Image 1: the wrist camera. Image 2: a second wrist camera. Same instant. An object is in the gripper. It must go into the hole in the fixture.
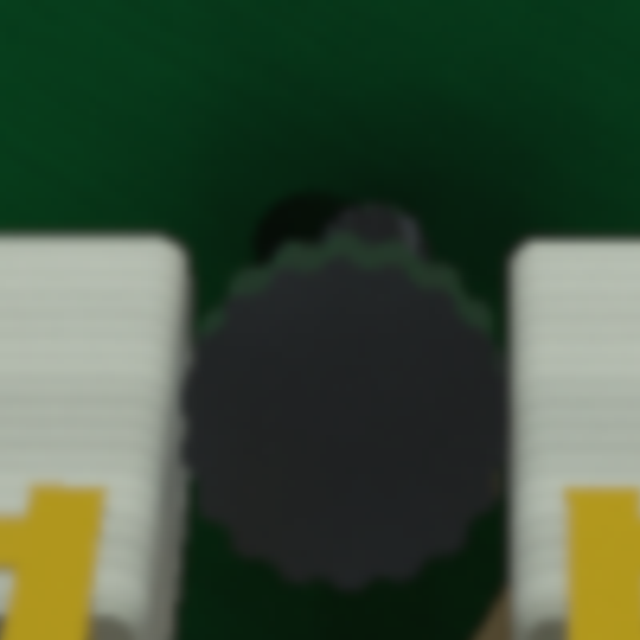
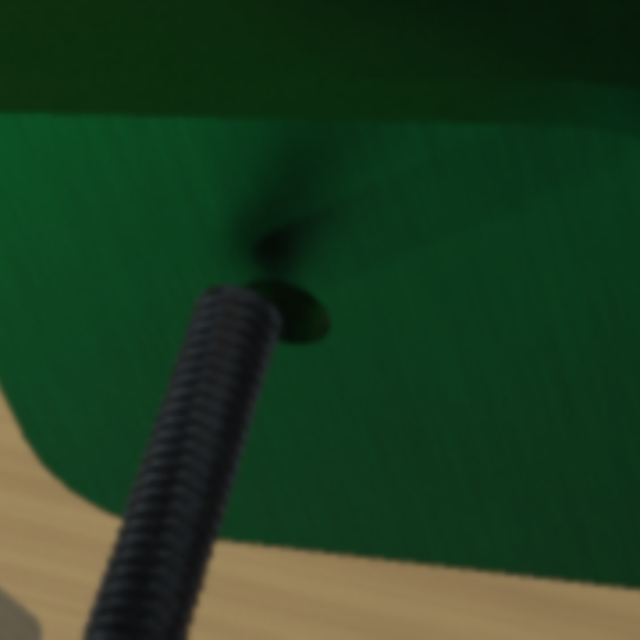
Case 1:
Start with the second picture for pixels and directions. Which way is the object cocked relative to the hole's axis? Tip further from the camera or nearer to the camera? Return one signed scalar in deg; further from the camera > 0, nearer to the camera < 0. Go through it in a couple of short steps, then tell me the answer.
Tip at [239, 312]
20 mm back along its center line: [156, 569]
If it were straight, that would be at [147, 571]
The difference has a component of 5.5 px nearer to the camera
At about 8.78 px/mm, that's 5.5 / 8.78 = 0.6 mm
Its tail end leans asin(0.6 / 20) = 2° that way, so its tip points further from the camera
Answer: +2

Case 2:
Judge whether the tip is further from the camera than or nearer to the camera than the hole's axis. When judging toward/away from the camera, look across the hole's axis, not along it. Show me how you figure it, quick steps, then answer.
Tip at [239, 312], hole at [283, 312]
Gap along the axis ≈ 2.6 mm
Pushed straight in, it lands at [249, 282]
Its miss has a component of 15.8 px nearer to the camera
Scale that way ≈ 9.08 px/mm
Offset = 15.8 / 9.08 = 1.7 mm
Answer: nearer

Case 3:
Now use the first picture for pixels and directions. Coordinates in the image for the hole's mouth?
[312, 252]

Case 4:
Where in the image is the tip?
[372, 259]

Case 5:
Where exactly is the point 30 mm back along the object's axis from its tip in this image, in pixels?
[352, 380]

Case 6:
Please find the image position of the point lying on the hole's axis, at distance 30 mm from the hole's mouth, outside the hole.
[284, 344]

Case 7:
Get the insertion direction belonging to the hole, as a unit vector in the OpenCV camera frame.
[0.00, -0.08, 1.00]

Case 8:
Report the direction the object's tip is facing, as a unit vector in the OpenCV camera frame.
[0.00, -0.12, 0.99]

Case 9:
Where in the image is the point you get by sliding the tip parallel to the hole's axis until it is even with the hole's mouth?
[374, 252]
